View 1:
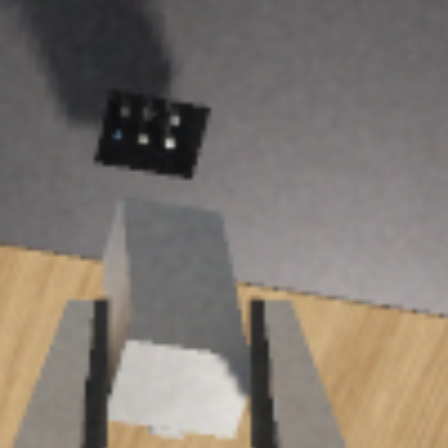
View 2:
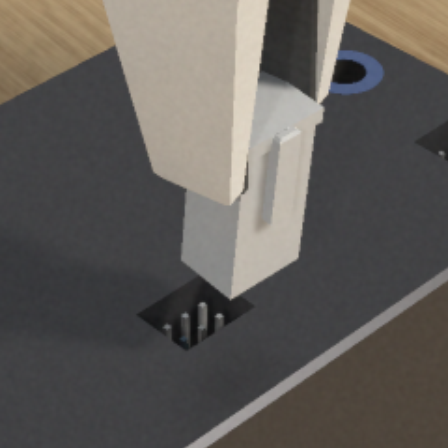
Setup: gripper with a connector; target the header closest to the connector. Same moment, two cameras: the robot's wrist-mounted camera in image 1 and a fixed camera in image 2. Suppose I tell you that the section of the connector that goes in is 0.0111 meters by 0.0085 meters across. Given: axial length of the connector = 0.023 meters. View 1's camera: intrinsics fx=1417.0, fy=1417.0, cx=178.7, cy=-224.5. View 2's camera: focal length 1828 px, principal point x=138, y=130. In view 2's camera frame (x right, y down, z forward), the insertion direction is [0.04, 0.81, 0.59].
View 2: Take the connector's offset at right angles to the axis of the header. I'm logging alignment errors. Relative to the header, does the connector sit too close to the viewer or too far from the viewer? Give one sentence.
It sits too close to the viewer.
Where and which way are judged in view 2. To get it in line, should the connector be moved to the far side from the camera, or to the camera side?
To the far side from the camera, 3.4 mm.
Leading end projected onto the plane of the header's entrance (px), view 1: x=152, y=186
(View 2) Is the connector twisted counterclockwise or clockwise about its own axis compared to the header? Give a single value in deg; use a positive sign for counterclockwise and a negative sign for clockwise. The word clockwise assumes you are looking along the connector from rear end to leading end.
-1
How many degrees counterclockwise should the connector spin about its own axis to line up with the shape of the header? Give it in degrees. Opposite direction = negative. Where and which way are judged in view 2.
1
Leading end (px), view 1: x=161, y=235
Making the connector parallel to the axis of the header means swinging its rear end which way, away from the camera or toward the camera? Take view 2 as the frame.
Away
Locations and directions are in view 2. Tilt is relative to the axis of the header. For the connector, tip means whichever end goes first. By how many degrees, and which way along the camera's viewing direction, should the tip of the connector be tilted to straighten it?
4° toward the camera
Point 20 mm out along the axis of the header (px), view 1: x=169, y=226
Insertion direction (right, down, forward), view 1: [-0.10, -0.21, 0.97]
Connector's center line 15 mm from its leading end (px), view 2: x=249, y=165
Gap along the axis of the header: 10.8 mm
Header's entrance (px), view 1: x=152, y=135
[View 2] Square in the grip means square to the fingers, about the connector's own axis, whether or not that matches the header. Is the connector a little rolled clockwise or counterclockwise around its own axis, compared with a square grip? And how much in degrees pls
Clockwise, 15°
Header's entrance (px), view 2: x=195, y=310
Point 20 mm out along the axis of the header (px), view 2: x=192, y=182
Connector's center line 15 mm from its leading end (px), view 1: x=173, y=330
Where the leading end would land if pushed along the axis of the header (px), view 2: x=239, y=328
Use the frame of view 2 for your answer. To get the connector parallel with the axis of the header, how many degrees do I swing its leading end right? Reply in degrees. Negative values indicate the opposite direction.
4
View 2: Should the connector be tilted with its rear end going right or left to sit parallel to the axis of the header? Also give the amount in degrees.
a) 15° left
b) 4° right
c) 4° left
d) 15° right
c
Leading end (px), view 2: x=239, y=260
